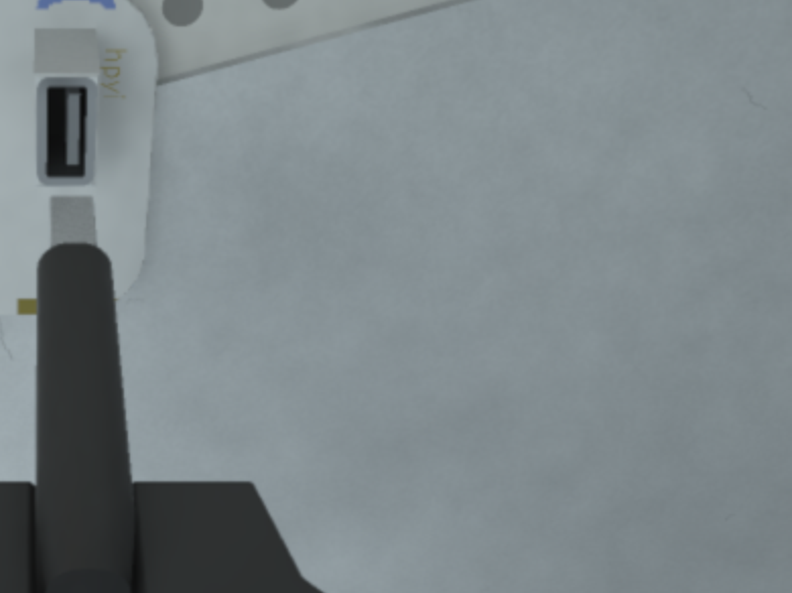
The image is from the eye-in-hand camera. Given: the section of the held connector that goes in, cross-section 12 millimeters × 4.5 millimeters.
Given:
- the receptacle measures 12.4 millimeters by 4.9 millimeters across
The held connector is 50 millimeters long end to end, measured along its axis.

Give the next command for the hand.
It's lined up and straight, so slide it straight in.

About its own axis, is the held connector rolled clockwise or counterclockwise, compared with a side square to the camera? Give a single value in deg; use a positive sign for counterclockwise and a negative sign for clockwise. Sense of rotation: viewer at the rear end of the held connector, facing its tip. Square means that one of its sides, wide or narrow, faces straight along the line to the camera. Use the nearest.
-2.9

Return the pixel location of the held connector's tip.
(70, 244)

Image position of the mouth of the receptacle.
(66, 133)

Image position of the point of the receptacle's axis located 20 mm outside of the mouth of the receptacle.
(69, 216)

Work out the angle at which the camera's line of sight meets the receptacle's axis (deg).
26.5

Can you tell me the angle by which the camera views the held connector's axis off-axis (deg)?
32.1

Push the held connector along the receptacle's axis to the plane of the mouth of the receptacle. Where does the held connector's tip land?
(66, 133)
